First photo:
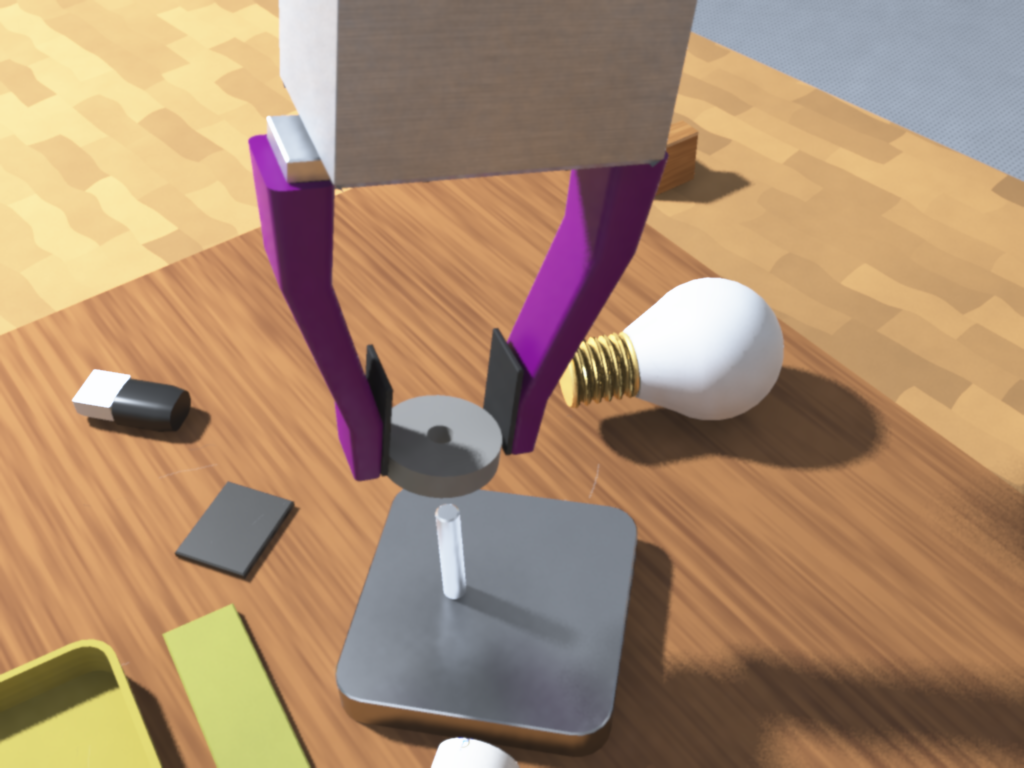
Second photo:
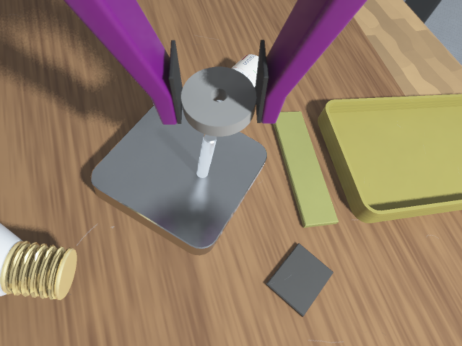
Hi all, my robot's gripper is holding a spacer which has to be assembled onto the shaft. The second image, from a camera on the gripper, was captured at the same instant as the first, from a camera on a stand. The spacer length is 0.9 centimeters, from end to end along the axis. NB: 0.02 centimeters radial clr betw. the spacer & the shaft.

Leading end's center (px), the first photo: (438, 456)
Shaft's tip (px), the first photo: (447, 511)
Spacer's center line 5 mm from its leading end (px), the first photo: (439, 443)
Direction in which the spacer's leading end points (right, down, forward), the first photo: [-0.11, 0.77, 0.62]
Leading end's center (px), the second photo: (219, 106)
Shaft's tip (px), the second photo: (210, 136)
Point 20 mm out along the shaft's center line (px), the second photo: (215, 114)
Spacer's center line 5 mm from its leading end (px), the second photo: (219, 100)
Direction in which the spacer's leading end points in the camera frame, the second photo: [-0.02, 0.44, 0.90]
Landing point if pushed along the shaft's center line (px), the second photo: (212, 136)
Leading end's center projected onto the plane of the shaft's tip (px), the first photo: (444, 513)

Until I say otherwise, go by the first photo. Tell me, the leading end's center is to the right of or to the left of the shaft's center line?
Left

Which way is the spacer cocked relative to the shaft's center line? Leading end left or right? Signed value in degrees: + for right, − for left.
-8

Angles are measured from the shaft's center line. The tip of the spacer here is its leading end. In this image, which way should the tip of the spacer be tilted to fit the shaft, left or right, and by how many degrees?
Right, 8 degrees

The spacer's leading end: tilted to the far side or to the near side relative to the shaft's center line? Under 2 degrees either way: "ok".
Near side

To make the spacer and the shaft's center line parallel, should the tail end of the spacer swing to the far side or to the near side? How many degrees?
5 degrees to the near side

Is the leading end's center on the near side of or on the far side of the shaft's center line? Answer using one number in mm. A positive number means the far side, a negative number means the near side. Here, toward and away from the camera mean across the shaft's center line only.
0

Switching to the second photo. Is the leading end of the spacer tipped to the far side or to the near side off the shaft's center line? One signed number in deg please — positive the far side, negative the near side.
4

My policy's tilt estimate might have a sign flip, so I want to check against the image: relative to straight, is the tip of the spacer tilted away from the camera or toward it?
The tip is tilted away from the camera.
